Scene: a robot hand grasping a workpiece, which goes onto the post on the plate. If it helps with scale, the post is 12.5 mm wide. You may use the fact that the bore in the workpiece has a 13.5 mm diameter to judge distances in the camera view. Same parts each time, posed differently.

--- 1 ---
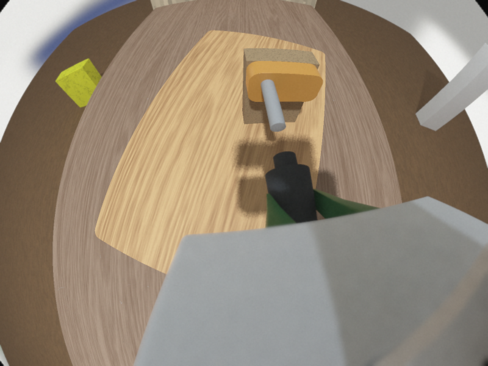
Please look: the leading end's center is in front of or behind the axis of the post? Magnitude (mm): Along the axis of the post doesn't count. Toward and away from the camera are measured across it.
0 mm

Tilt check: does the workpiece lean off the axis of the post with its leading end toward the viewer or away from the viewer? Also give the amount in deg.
0°

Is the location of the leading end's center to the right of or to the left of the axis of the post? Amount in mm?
0 mm

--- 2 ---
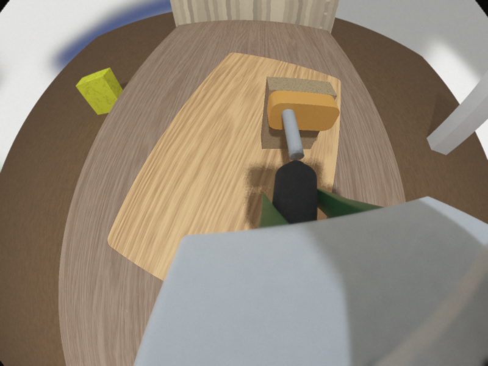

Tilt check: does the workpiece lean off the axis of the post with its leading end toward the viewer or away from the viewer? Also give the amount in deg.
25° away

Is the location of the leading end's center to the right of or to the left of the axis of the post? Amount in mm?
2 mm left

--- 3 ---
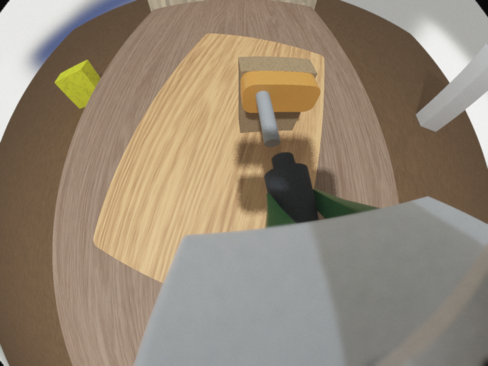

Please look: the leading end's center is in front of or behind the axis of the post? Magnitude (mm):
1 mm behind

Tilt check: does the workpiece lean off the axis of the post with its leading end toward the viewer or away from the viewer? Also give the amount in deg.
4° away

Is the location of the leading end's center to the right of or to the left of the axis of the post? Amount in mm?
5 mm right

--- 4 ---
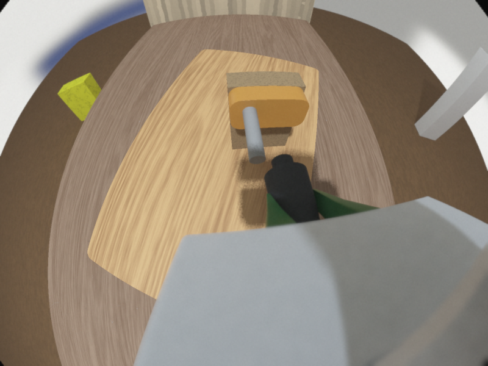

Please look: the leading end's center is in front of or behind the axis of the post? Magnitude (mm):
5 mm behind

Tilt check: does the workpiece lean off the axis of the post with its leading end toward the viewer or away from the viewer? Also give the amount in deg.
7° away

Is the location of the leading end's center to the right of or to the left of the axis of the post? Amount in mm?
18 mm right
